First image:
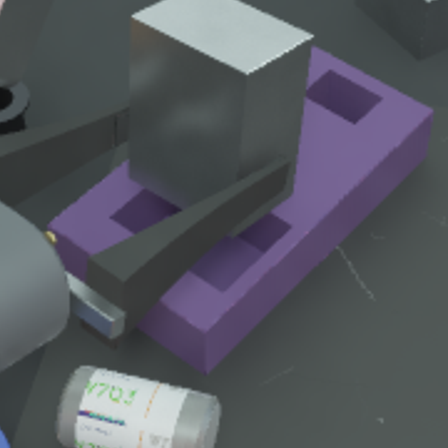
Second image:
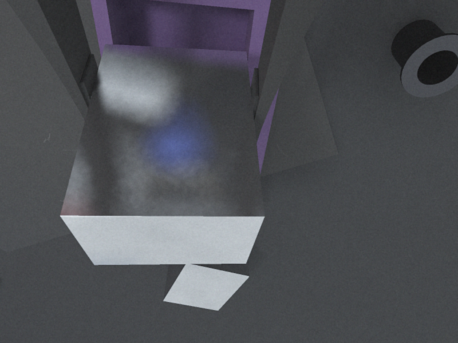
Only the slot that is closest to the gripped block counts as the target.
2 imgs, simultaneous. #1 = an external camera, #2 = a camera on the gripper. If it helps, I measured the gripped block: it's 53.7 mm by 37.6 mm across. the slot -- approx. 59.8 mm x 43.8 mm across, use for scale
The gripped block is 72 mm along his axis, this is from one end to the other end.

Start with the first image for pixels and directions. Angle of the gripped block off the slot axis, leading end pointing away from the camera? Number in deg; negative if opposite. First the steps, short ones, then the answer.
Leading end at [210, 186]
50 mm back along its center line: [218, 78]
If it were straight, that would be at [208, 93]
The difference has a component of 17.2 px farther from the camera
At about 1.87 px/mm, that's 17.2 / 1.87 = 9.2 mm
Its back end leans asin(9.2 / 50) = 11° that way, so its leading end points closer to the camera
Answer: -11
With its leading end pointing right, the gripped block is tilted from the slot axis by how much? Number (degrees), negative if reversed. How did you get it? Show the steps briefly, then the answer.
Leading end at [210, 186]
50 mm back along its center line: [218, 78]
If it were straight, that would be at [208, 93]
The difference has a component of 10.6 px right
At about 2.74 px/mm, that's 10.6 / 2.74 = 3.9 mm
Its back end leans asin(3.9 / 50) = 4° that way, so its leading end points left
Answer: -4
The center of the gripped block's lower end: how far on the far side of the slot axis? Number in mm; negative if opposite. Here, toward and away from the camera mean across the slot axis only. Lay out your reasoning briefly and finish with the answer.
The first image: leading end at [210, 186], slot at [201, 222]
The second image: leading end at [178, 85], slot at [181, 54]
Let g be the gap along the axis, d the offset away from the first image's camera, and s the offset to the right in the first image
s ≈ 4.1 mm
In the first image it looks 13.8 mm out along the axis: 0.65 g + 0.76 d = 13.8
In the second image it looks 1.8 mm across the axis (right is positive): 0.81 d - 0.58 s = 1.8
Solving: g = 15.2 mm, d = 5.2 mm
Answer: 5.2
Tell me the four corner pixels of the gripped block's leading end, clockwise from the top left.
[127, 178], [190, 140], [292, 195], [232, 238]
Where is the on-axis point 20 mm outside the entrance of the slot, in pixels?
[199, 188]
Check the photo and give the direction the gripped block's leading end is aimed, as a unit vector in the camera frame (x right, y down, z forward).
[-0.09, 0.78, 0.62]
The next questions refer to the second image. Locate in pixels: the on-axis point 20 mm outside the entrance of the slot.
[176, 77]
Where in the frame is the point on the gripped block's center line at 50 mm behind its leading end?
[172, 184]
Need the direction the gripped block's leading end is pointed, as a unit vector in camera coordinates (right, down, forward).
[-0.04, -0.83, 0.56]
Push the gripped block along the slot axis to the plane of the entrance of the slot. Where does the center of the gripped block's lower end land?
[182, 67]
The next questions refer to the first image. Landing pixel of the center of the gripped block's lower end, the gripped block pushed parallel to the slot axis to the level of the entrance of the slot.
[210, 212]
